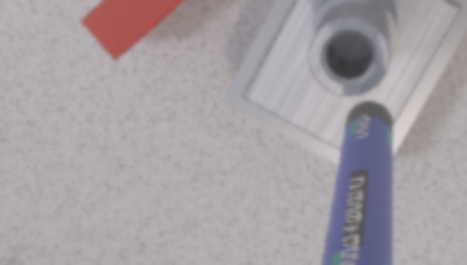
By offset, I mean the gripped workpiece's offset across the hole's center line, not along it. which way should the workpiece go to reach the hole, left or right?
left

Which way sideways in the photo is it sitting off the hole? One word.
right

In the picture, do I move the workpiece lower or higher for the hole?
Move it higher in the picture.

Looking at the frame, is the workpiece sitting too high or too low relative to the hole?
Too low
